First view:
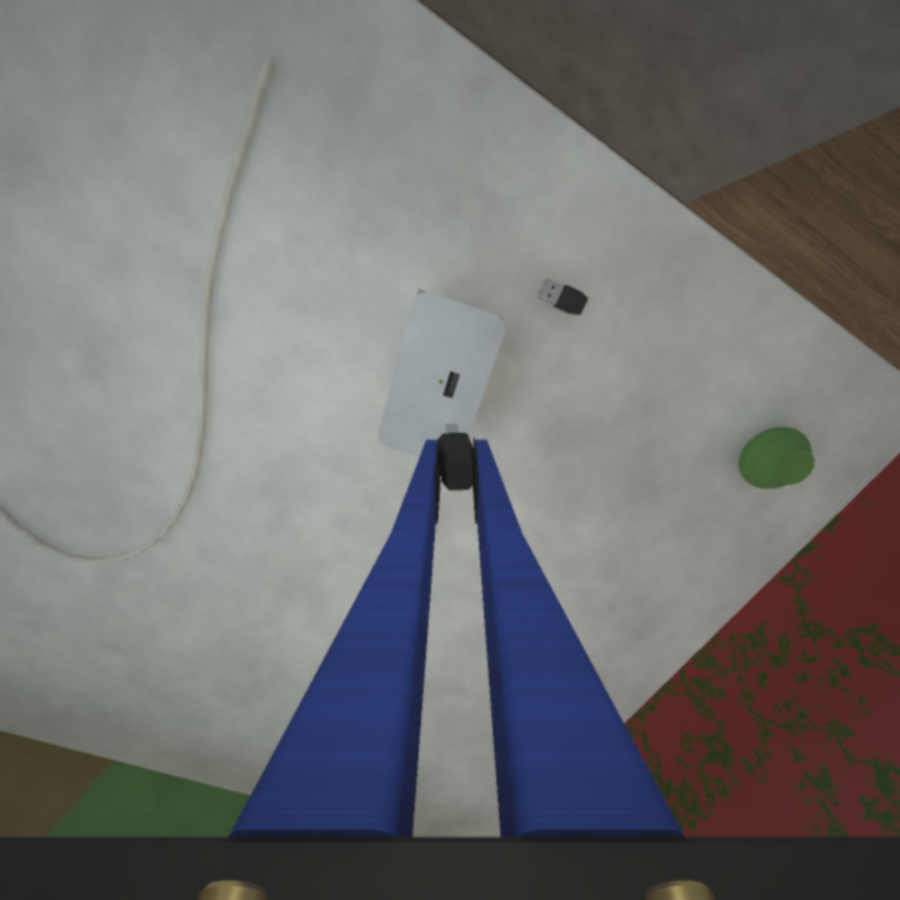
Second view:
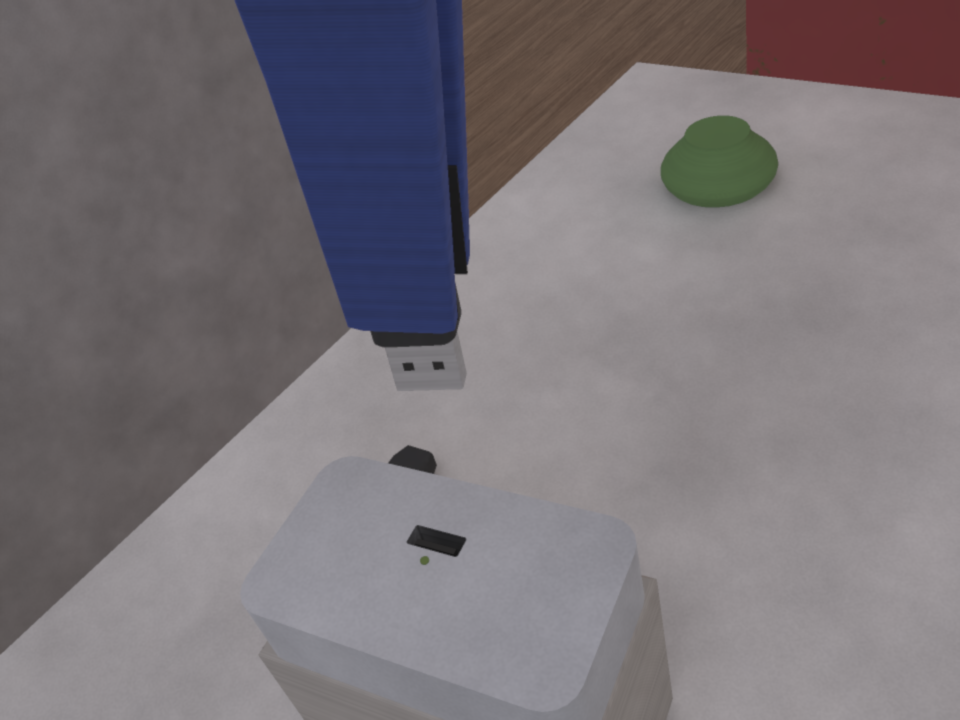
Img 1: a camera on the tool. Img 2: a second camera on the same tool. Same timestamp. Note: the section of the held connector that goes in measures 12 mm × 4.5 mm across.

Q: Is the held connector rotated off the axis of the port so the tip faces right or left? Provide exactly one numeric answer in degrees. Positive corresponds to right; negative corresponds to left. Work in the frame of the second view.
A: -3.4
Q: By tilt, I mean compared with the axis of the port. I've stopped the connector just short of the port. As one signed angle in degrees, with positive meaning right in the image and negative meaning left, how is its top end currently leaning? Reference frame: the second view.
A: 3.4°
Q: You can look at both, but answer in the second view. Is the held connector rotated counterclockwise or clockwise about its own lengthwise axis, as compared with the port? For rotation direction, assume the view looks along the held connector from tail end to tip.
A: counterclockwise
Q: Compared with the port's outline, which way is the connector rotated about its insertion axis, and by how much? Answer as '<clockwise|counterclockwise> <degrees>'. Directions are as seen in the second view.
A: counterclockwise 17.8
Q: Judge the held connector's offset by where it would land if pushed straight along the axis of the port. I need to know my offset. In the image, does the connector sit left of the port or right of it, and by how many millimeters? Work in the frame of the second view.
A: Right of it, 9.7 mm
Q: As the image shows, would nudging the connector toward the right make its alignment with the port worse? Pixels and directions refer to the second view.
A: Yes
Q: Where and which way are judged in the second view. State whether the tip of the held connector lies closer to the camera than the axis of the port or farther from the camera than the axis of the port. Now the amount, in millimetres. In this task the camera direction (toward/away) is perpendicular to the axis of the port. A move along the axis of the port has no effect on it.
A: closer, 5.7 mm
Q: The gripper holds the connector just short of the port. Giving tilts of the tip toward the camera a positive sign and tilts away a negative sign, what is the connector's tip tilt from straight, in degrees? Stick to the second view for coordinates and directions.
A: +2.3°
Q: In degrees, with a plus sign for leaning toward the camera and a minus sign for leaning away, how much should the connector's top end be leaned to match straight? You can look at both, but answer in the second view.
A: +2.3°
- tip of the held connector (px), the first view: (451, 438)
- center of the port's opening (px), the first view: (451, 384)
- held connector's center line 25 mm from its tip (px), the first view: (457, 467)
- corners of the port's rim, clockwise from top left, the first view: (450, 370), (460, 374), (452, 398), (442, 395)
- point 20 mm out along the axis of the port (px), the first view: (452, 393)
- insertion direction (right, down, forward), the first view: [-0.04, -0.34, 0.94]
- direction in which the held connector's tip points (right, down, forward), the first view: [-0.10, -0.37, 0.92]
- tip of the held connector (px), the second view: (432, 382)
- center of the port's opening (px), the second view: (436, 540)
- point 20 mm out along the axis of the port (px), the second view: (412, 481)
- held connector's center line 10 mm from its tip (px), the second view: (420, 338)
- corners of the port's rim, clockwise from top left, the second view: (416, 524), (467, 537), (457, 557), (405, 543)
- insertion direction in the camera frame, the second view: [0.20, 0.73, 0.66]
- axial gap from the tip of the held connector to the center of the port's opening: 47.9 mm
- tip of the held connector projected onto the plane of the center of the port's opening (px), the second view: (486, 544)
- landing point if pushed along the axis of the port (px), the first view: (449, 407)
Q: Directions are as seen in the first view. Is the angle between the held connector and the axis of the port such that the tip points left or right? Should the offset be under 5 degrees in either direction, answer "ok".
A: ok
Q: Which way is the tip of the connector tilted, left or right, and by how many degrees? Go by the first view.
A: Left, 3.5 degrees
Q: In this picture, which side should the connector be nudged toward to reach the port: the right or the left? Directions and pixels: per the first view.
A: It should be nudged toward the right.
